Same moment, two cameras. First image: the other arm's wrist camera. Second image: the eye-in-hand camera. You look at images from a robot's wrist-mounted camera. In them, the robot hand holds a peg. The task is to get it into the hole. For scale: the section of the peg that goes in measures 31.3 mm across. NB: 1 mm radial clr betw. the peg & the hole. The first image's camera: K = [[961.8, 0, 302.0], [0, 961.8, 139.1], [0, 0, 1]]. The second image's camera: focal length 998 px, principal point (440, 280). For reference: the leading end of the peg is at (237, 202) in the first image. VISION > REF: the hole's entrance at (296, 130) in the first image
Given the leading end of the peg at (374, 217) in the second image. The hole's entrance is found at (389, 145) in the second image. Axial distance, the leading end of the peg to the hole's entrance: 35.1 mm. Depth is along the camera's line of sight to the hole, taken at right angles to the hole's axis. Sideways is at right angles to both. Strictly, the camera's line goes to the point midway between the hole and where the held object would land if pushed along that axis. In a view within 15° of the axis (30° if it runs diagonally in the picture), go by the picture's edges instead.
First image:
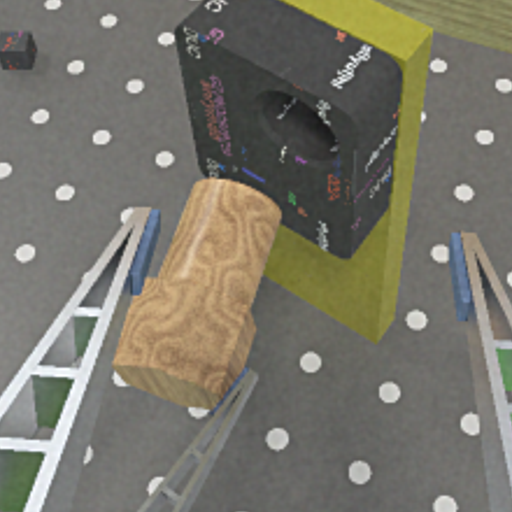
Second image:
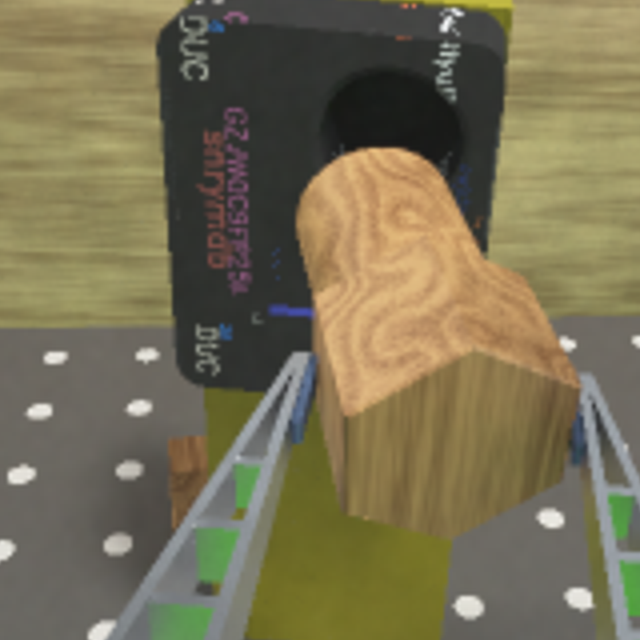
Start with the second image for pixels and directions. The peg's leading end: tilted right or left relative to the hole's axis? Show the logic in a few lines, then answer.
Leading end at (374, 217)
50 mm back along its center line: (436, 384)
If it were straight, that would be at (341, 357)
The difference has a component of 100.3 px right
At about 6.34 px/mm, that's 100.3 / 6.34 = 15.8 mm
Its tail end leans asin(15.8 / 50) = 18° that way, so its leading end points left
=> Left
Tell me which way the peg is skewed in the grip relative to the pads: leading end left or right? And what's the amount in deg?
Left, 17 degrees
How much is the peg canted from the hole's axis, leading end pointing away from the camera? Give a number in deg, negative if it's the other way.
-3
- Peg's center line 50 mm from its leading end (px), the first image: (186, 342)
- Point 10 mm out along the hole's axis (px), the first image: (279, 149)
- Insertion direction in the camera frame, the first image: [0.57, -0.67, 0.48]
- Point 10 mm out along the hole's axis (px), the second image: (385, 162)
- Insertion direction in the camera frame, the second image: [0.05, -0.49, 0.87]
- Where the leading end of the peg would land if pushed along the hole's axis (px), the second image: (390, 150)
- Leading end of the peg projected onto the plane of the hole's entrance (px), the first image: (297, 132)
